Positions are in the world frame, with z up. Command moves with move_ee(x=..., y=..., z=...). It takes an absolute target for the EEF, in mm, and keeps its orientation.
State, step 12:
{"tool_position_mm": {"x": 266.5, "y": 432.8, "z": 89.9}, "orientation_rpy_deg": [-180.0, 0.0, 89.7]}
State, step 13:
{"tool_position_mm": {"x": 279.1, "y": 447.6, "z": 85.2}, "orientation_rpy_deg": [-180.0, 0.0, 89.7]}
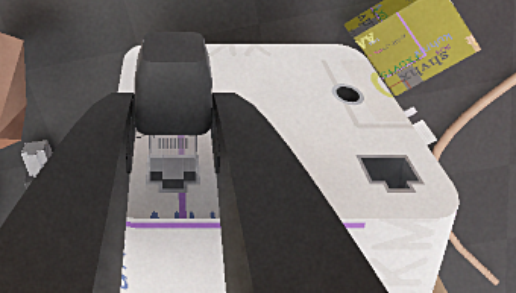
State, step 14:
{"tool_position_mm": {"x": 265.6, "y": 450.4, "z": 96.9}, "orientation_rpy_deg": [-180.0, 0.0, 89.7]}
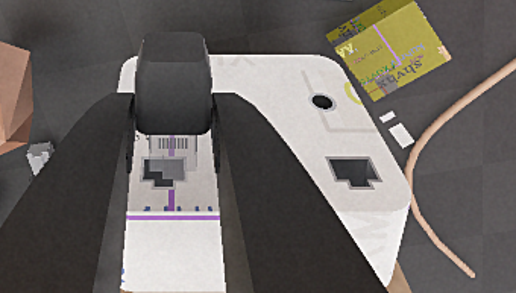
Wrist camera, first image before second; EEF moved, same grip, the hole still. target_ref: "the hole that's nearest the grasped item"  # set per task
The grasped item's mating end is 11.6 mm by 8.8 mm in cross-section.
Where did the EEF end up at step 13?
{"x": 279.1, "y": 447.6, "z": 85.2}
